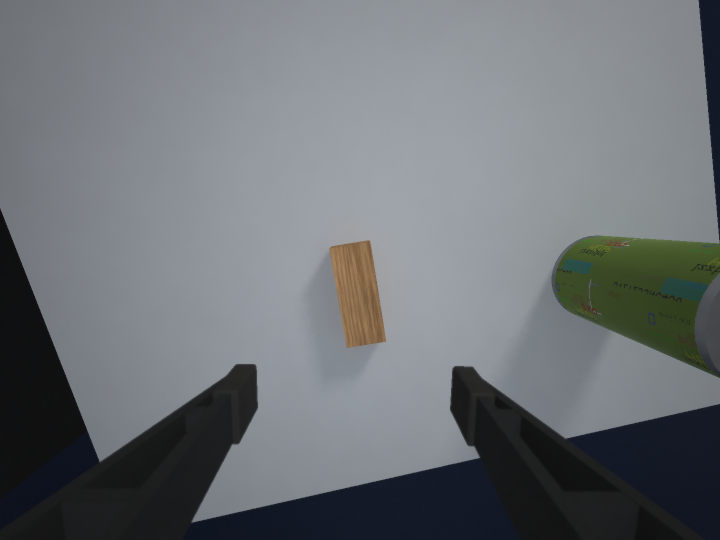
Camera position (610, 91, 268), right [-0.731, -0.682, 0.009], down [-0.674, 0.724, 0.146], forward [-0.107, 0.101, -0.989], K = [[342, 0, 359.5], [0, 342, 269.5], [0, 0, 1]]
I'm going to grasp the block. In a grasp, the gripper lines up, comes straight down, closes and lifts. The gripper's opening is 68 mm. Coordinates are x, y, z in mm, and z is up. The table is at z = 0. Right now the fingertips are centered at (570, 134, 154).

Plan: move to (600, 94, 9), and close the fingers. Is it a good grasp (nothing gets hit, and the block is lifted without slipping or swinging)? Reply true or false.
false

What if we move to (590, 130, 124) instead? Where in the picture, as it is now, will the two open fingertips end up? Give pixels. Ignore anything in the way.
(249, 317) and (406, 319)
